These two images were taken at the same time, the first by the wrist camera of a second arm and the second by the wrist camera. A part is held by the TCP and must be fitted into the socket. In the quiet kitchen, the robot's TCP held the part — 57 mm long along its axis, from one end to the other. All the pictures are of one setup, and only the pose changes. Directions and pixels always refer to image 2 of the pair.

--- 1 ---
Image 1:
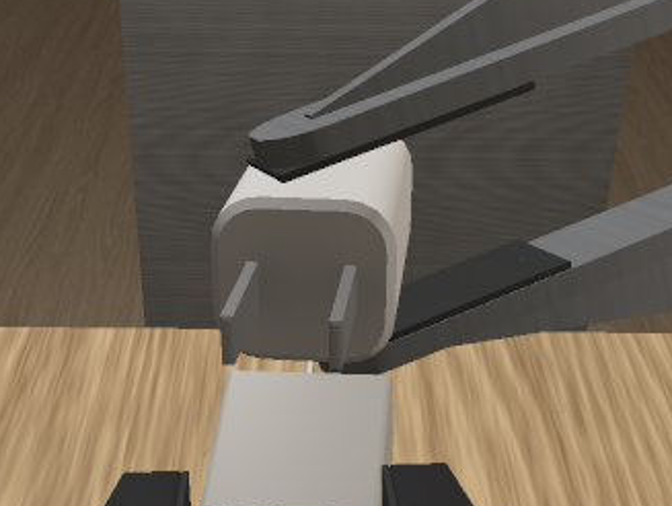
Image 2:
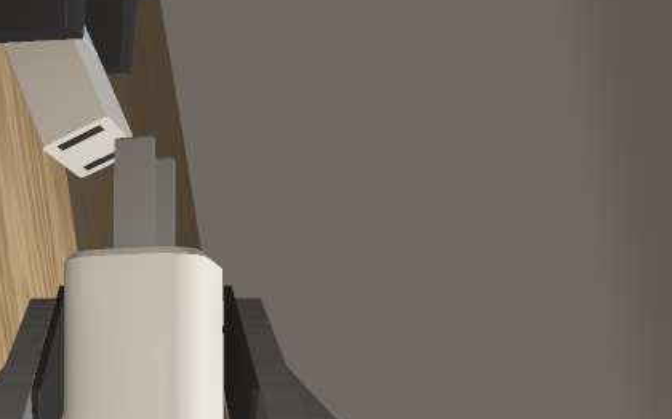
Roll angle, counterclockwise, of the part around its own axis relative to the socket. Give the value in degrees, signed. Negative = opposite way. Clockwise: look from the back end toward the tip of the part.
1
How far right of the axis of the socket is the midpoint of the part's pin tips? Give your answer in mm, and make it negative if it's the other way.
8.0
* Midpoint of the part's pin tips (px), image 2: [145, 148]
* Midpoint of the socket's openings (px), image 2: [93, 149]

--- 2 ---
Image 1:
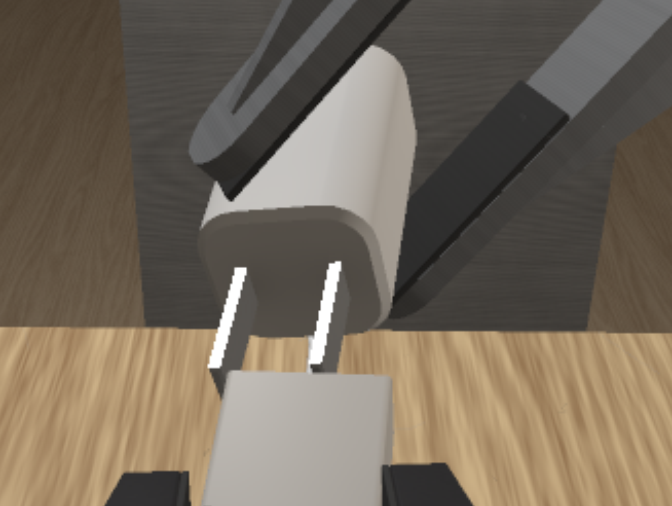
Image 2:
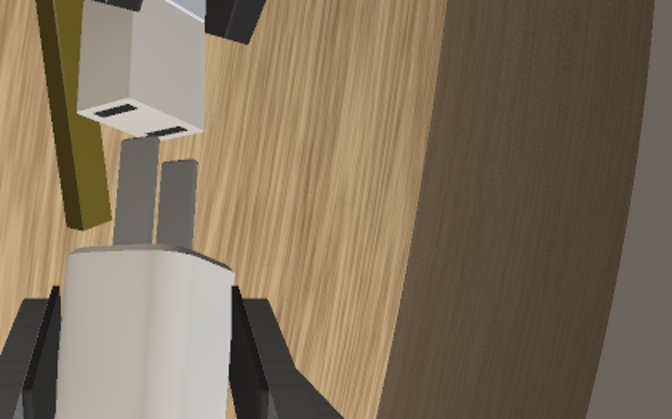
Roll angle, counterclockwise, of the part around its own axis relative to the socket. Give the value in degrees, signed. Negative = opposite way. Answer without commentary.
-8
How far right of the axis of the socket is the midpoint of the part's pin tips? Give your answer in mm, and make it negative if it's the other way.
3.3
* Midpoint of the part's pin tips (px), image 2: [161, 149]
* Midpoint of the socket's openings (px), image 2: [141, 121]

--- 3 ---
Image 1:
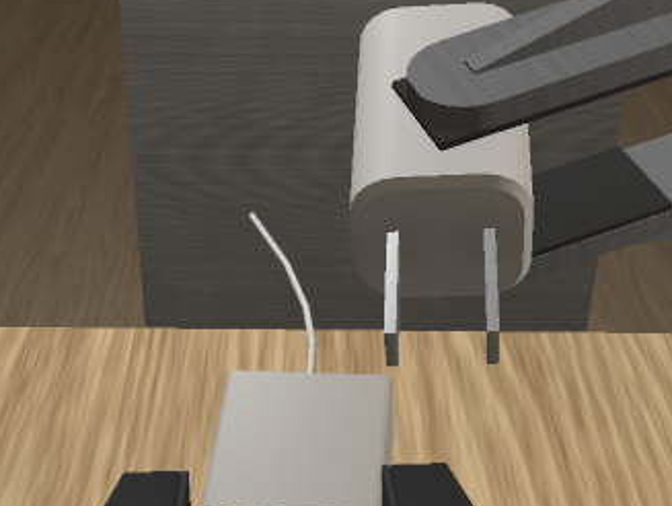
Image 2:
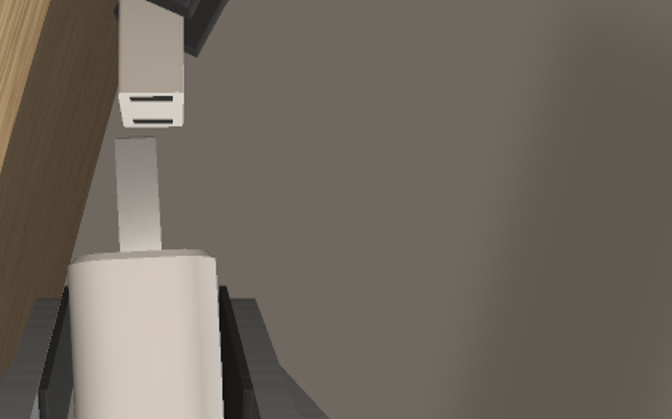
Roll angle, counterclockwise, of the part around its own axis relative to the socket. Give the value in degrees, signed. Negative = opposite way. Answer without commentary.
-2
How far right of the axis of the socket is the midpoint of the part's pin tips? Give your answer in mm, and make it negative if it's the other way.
-2.9
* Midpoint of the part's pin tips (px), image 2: [135, 147]
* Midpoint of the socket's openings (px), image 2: [152, 110]

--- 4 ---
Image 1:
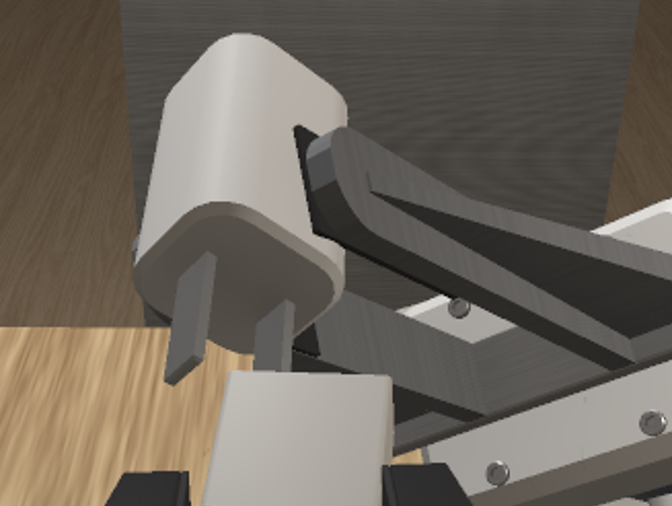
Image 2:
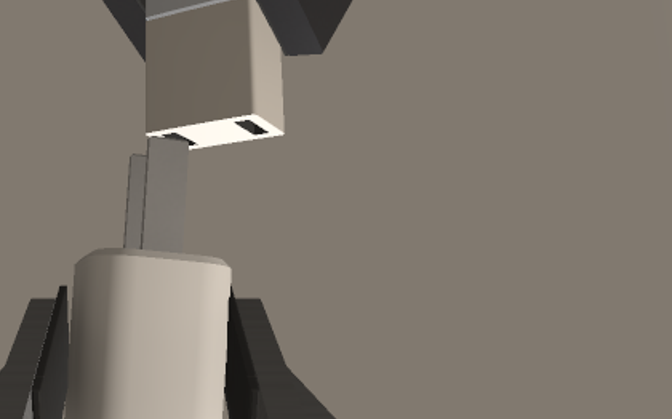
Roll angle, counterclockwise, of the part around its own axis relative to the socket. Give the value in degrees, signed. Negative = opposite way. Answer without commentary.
44
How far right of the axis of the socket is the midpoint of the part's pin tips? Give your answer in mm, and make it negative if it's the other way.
-9.1
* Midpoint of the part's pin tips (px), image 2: [158, 147]
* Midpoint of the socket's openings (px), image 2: [215, 133]

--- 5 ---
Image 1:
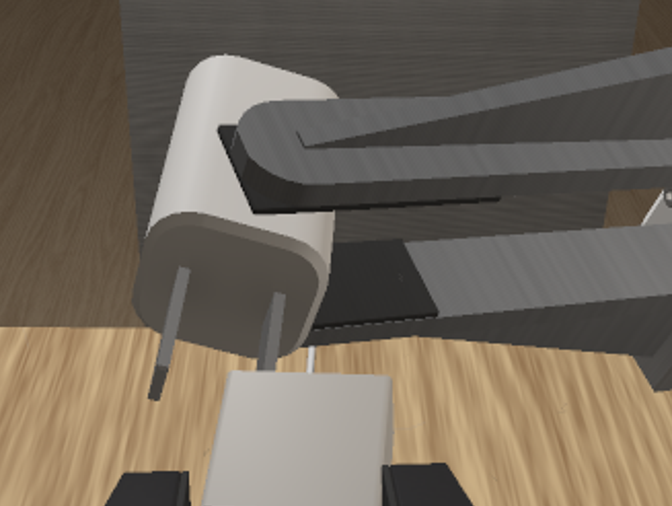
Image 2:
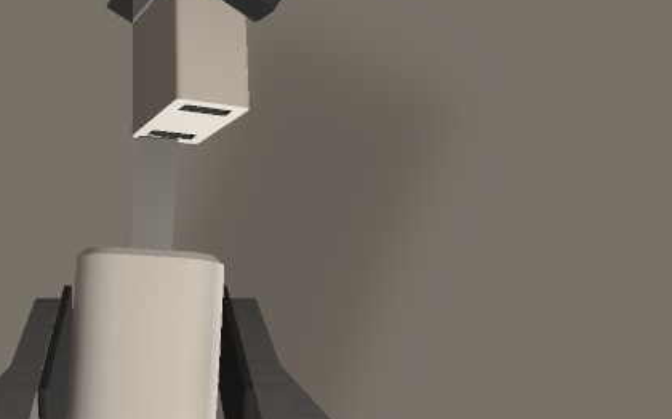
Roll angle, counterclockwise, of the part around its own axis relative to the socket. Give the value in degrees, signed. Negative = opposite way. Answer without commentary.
20
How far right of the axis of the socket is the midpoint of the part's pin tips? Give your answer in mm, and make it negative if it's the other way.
-4.8
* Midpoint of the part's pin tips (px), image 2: [157, 148]
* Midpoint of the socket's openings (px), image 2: [188, 123]
